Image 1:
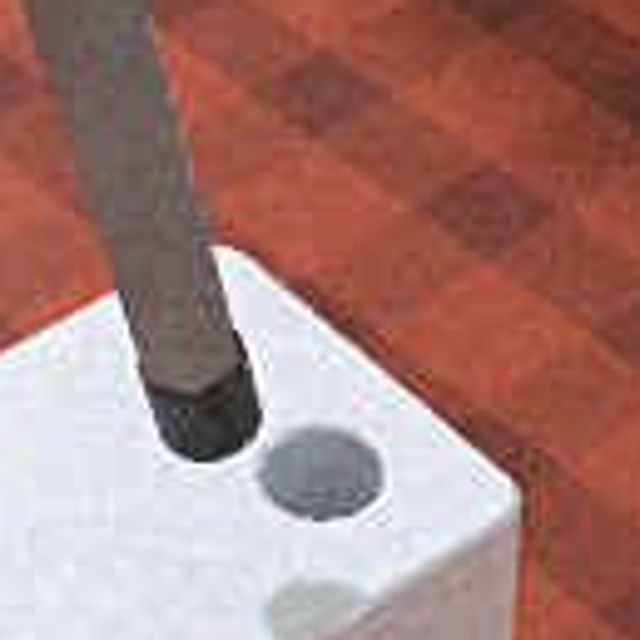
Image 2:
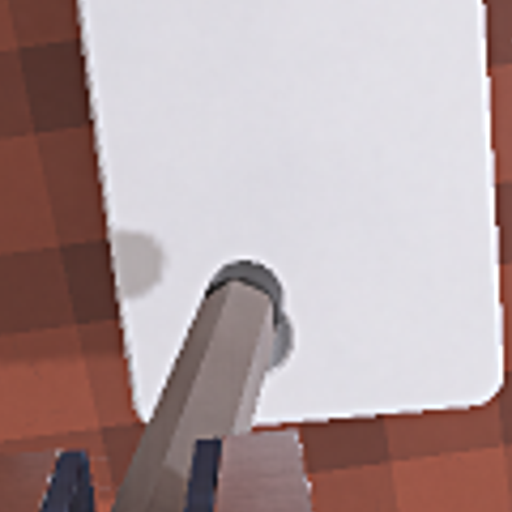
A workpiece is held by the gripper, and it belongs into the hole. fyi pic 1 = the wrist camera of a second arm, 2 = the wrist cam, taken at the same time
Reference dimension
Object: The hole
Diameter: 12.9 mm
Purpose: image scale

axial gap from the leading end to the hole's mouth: 12.9 mm
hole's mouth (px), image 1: (322, 470)
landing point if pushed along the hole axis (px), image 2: (247, 258)
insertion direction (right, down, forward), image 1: [0.02, 0.57, 0.82]
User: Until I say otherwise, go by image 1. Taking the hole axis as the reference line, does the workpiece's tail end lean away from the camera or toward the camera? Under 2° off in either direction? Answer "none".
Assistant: toward
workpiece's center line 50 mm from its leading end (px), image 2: (206, 410)
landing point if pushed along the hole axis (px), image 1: (219, 517)
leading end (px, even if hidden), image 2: (245, 296)
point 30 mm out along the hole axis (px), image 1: (314, 243)
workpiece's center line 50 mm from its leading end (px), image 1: (98, 46)
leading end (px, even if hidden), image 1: (211, 425)
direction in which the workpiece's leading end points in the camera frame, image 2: [0.00, -0.23, 0.97]
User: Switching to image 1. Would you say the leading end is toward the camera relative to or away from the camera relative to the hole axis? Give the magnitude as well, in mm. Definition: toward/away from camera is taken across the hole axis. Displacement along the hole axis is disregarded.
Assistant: toward, 5.6 mm
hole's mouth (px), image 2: (245, 337)
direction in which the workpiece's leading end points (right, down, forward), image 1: [0.13, 0.43, 0.89]
